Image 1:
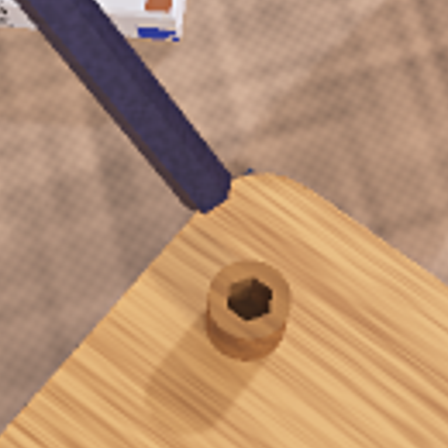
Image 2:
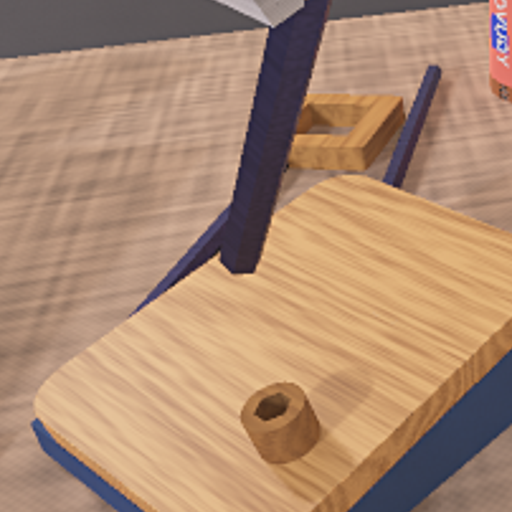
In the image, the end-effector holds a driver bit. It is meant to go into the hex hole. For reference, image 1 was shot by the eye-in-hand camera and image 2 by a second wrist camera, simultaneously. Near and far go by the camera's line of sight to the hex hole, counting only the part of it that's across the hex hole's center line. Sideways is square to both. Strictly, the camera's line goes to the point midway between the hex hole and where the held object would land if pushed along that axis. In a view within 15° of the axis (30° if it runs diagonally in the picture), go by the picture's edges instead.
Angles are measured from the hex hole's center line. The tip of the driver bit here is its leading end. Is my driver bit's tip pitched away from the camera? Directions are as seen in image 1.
No.
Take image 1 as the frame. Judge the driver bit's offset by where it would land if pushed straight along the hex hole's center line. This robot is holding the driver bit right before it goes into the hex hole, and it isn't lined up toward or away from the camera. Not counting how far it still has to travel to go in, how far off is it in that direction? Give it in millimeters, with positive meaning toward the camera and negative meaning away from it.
+1 mm
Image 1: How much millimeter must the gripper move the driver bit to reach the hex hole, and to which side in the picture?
5 mm to the right
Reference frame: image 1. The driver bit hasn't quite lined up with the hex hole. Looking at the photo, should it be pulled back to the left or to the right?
It should be pulled back to the right.
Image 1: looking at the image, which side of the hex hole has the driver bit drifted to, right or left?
left
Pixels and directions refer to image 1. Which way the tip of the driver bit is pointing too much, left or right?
It points too much to the right.
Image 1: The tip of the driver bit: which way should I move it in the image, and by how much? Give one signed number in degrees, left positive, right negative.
33°
